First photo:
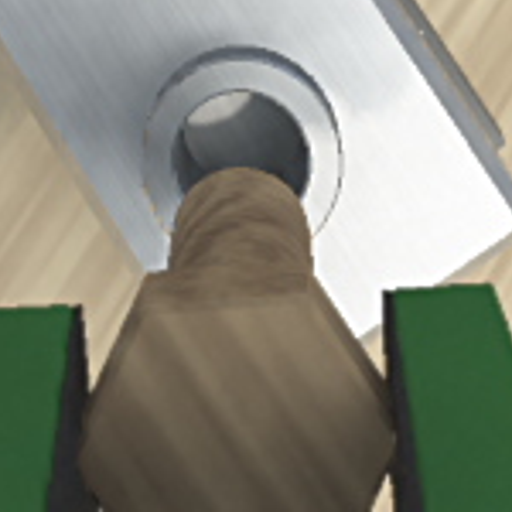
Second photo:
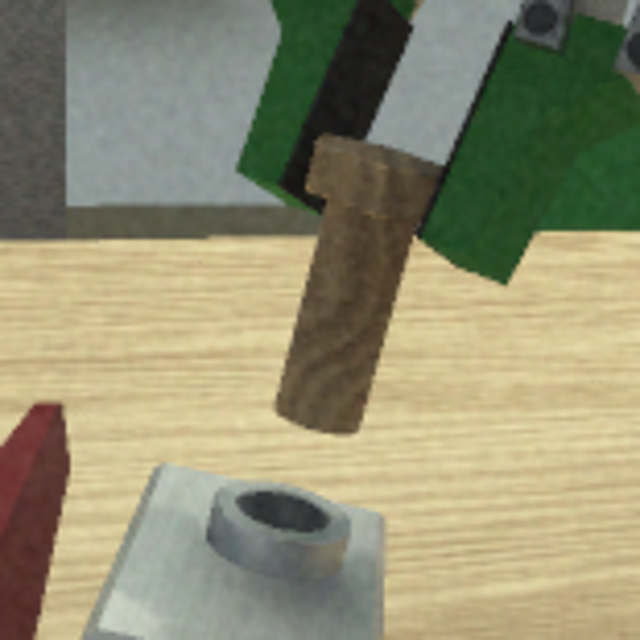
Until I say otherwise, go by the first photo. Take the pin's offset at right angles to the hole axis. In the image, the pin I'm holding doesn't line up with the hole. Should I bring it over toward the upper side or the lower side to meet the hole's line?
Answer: upper
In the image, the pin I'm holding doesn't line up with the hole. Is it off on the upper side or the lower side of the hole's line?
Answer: lower
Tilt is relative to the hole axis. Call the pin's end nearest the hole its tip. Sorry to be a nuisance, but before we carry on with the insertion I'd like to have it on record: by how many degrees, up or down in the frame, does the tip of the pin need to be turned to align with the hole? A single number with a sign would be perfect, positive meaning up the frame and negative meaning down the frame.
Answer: -3°
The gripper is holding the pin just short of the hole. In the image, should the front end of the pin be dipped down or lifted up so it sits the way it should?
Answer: down
